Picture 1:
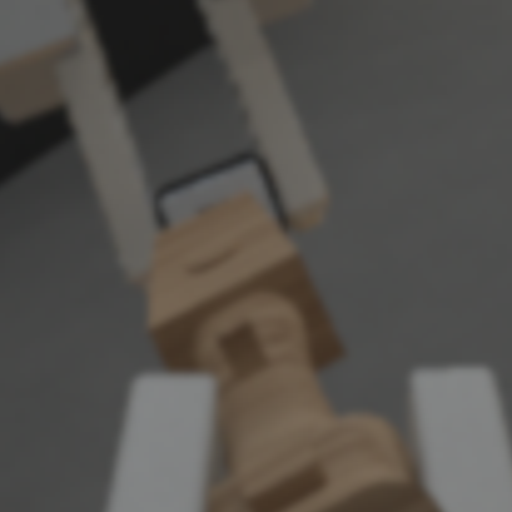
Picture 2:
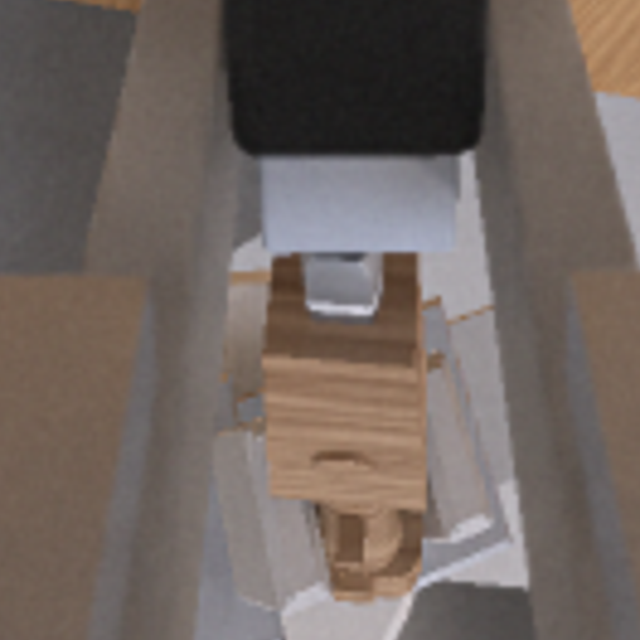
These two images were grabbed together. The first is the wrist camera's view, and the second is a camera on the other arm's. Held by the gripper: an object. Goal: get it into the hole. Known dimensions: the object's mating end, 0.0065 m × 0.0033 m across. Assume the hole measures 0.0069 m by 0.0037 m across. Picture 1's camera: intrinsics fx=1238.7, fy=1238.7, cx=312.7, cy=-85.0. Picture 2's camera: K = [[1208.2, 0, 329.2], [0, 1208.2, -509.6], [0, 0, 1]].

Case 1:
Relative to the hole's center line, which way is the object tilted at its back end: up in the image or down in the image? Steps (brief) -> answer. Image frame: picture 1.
Tip at (209,222)
50 mm back along its center line: (255,364)
If it were straight, that would be at (202,240)
The difference has a component of 125.6 px down in the image
At about 12.52 px/mm, that's 125.6 / 12.52 = 10.0 mm
Its back end leans asin(10.0 / 50) = 12° that way, so its tip points up in the image
Answer: down
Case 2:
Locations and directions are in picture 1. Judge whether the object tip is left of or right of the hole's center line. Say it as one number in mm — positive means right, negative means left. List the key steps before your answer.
Tip at (209,222), hole at (220,217)
Gap along the axis ≈ 6.0 mm
Pushed straight in, it lands at (209,221)
Its miss has a component of 11.0 px left
Scale that way ≈ 7.85 px/mm
Offset = 11.0 / 7.85 = 1.4 mm
Answer: -1.4
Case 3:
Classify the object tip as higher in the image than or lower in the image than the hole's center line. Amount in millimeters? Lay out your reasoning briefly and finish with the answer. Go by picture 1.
Tip at (209,222), hole at (220,217)
Gap along the axis ≈ 6.0 mm
Pushed straight in, it lands at (209,221)
Its miss has a component of 4.1 px down in the image
Scale that way ≈ 8.06 px/mm
Offset = 4.1 / 8.06 = 0.5 mm
Answer: lower, 0.5 mm
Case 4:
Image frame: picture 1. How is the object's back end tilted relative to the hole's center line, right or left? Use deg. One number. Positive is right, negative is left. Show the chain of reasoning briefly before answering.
Tip at (209,222)
50 mm back along its center line: (255,364)
If it were straight, that would be at (202,240)
The difference has a component of 55.1 px right
At about 12.02 px/mm, that's 55.1 / 12.02 = 4.6 mm
Its back end leans asin(4.6 / 50) = 5° that way, so its tip points left
Answer: 5
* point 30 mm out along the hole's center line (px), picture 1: (220,224)
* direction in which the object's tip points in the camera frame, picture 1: [-0.16, 0.01, 0.99]
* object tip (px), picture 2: (338,242)
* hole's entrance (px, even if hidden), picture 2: (357,187)
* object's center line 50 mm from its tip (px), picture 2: (352,453)
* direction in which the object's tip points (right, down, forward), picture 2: [-0.03, -0.80, -0.60]
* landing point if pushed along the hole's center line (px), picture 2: (337,187)
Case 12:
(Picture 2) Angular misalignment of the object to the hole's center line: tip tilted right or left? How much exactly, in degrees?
left, 1 degree
